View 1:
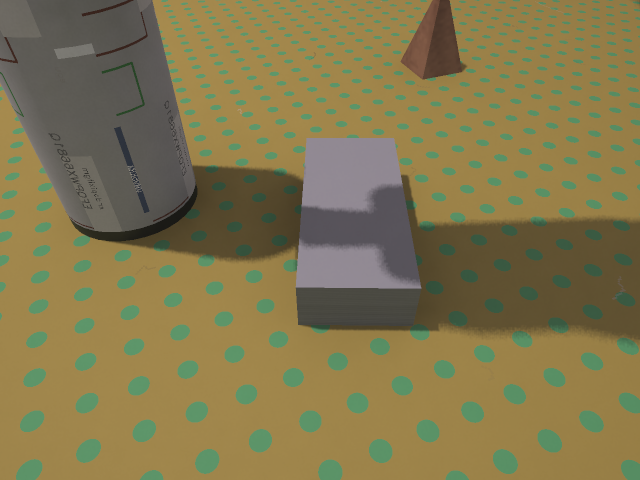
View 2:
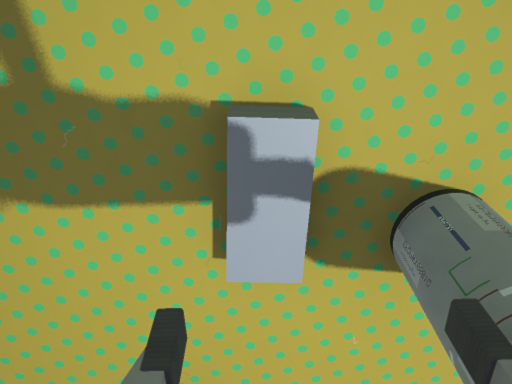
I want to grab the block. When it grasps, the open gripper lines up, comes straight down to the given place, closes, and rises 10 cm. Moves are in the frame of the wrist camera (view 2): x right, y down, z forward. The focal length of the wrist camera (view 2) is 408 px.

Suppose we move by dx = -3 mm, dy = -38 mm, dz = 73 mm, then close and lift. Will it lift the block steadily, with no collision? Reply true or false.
true

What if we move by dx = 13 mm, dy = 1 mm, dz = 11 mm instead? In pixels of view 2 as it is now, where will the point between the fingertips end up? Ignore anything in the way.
(351, 311)

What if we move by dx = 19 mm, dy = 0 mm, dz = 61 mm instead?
(338, 276)

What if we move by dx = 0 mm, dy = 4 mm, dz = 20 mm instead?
(307, 311)

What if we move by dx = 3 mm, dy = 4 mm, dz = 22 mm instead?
(316, 311)

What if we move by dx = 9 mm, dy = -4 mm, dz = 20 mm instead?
(334, 288)

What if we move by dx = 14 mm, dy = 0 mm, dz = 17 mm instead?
(349, 302)

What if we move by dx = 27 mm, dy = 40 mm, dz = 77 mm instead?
(349, 351)
